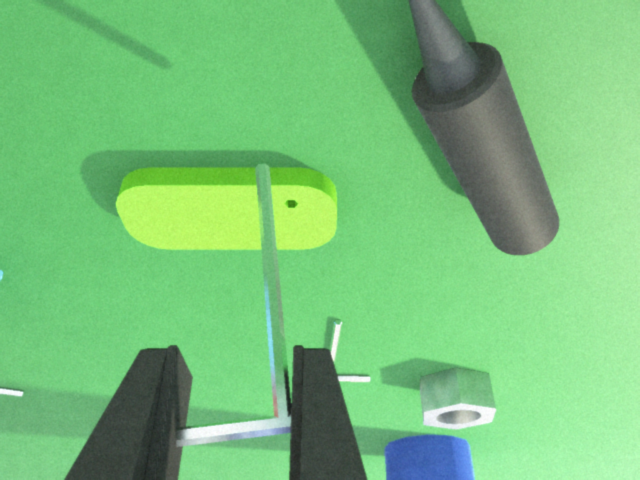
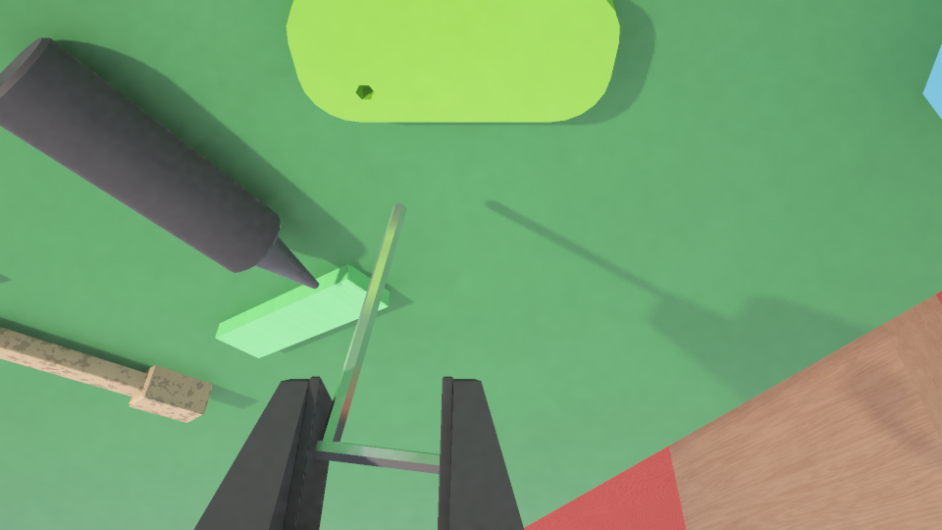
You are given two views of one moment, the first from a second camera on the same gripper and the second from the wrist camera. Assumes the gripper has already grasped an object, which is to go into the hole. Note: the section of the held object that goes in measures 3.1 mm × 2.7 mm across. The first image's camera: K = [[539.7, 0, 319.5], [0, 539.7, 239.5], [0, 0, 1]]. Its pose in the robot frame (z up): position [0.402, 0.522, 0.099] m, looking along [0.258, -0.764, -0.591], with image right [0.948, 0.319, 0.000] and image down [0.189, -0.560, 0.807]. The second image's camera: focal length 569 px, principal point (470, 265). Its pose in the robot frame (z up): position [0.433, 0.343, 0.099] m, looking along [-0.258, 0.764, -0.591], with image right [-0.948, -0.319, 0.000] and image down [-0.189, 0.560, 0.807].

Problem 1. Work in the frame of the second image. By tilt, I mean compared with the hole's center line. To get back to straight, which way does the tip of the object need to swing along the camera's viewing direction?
Toward the camera

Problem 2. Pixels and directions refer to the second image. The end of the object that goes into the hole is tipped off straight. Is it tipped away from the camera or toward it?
away

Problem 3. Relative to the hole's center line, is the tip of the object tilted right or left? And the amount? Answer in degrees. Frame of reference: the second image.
Right, 8°

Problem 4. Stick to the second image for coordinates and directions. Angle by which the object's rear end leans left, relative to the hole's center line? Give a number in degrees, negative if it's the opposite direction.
8

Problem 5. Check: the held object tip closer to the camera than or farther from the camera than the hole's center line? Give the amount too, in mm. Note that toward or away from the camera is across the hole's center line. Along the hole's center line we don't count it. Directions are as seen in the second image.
Farther, 21.7 mm

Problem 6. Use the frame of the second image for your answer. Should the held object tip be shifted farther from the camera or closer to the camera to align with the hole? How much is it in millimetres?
Closer, 21.7 mm
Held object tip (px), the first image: (262, 167)
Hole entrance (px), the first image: (291, 203)
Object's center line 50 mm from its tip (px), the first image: (281, 391)
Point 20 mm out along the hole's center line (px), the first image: (288, 266)
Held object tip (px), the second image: (400, 207)
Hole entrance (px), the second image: (365, 92)
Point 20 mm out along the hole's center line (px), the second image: (352, 164)
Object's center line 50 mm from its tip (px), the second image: (337, 417)
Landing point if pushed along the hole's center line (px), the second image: (403, 178)
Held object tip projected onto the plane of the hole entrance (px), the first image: (264, 138)
